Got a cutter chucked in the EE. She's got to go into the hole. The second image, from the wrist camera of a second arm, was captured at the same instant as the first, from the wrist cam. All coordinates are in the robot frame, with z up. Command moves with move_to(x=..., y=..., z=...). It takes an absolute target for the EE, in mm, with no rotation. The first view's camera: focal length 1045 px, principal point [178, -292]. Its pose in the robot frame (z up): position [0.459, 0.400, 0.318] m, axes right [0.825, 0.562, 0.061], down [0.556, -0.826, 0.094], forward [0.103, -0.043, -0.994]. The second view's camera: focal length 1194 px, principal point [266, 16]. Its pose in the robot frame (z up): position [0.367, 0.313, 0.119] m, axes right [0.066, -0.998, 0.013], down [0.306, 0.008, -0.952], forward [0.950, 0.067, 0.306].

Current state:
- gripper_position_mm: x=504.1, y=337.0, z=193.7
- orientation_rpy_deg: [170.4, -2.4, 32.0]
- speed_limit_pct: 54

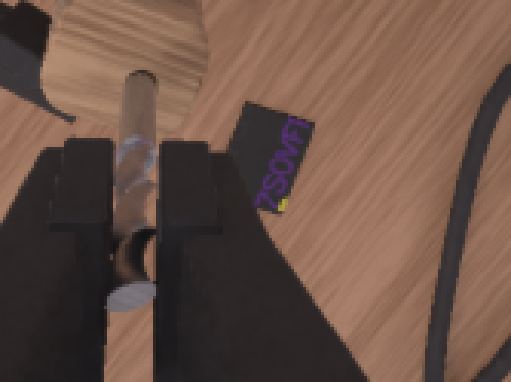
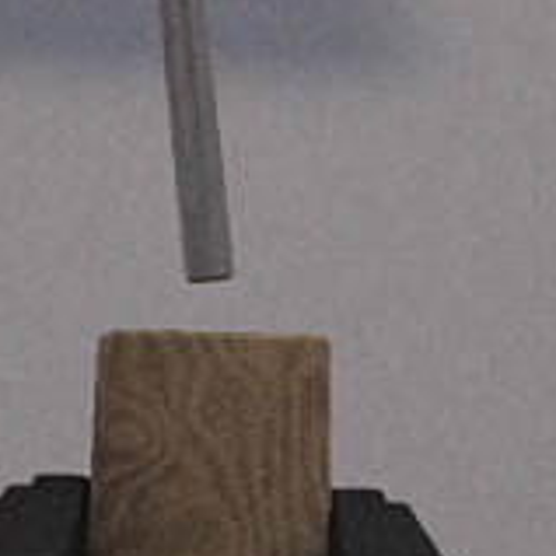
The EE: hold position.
move_to(x=504.1, y=337.0, z=193.7)
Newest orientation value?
[170.4, -2.4, 32.0]
